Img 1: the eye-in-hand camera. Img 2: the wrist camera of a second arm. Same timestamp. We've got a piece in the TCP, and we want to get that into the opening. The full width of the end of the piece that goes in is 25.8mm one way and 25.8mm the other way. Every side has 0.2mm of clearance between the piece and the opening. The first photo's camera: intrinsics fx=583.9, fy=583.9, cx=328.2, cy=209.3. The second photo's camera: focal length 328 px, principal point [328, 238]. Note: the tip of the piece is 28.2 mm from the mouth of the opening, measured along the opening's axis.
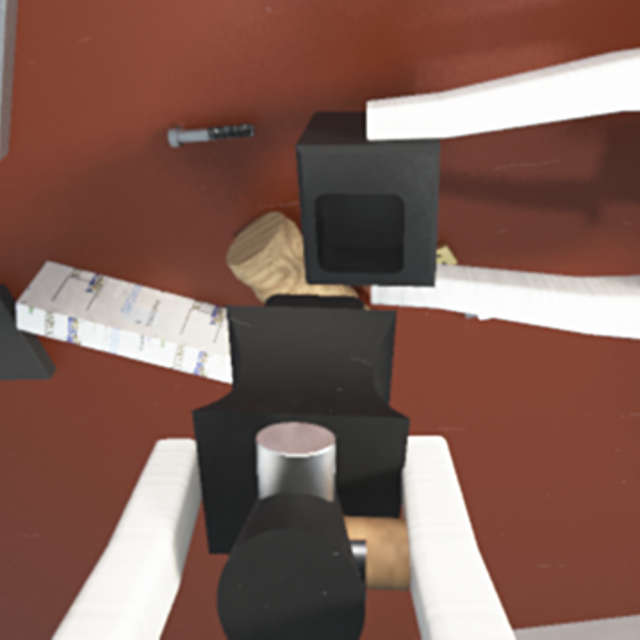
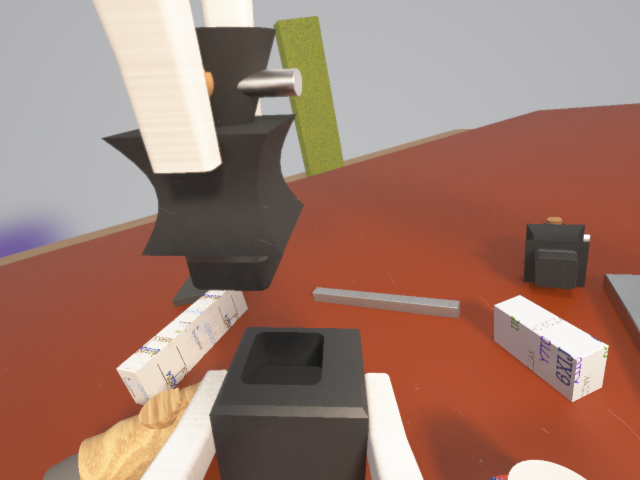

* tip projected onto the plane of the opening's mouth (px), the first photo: [328, 278]

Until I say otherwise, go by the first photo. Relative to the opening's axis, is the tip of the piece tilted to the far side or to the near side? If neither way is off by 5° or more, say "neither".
neither

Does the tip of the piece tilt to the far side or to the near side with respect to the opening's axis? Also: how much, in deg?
near side, 0.9°
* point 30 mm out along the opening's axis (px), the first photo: [350, 287]
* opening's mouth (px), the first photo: [359, 234]
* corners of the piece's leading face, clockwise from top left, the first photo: [267, 293], [362, 295], [359, 369], [270, 366]
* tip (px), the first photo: [314, 332]

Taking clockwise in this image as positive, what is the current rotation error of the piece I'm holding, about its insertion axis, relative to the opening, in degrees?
+3.8°

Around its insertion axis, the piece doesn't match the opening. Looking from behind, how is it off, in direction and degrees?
Clockwise by 3.8°

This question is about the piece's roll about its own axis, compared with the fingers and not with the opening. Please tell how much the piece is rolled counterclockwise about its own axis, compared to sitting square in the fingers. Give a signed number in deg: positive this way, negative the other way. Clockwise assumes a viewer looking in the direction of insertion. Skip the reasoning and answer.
-3.8
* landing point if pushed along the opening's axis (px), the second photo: [249, 336]

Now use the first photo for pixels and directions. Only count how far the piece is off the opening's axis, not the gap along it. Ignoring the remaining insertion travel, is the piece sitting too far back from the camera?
Yes.

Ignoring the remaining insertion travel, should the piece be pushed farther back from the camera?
No.
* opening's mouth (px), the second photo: [285, 355]
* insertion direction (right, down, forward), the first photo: [0.13, -0.41, 0.90]

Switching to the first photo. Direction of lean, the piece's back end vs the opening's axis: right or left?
right

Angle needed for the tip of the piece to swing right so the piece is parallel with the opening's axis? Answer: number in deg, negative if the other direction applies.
5.7
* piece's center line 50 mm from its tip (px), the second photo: [214, 118]
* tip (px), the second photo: [242, 269]
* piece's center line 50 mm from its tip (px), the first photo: [300, 498]
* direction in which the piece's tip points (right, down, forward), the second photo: [0.04, 0.89, 0.45]
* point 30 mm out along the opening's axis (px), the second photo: [281, 279]
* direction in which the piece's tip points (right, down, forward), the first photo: [0.03, -0.44, 0.90]

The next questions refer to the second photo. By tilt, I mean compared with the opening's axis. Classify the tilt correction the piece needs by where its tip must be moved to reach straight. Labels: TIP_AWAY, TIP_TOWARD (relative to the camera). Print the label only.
TIP_TOWARD

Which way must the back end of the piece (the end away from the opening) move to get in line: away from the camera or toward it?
Away from the camera

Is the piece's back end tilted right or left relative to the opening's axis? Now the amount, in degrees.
left, 3.5°

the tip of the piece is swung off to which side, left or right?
right
